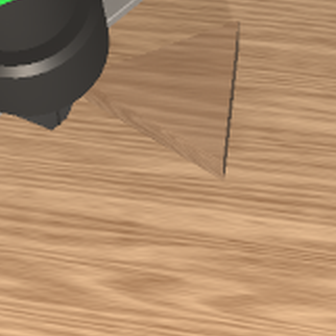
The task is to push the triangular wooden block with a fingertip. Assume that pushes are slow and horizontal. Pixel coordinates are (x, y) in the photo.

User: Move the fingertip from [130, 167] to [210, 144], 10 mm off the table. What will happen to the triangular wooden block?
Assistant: It slides, and turns counterclockwise by about 25° (seen from above).
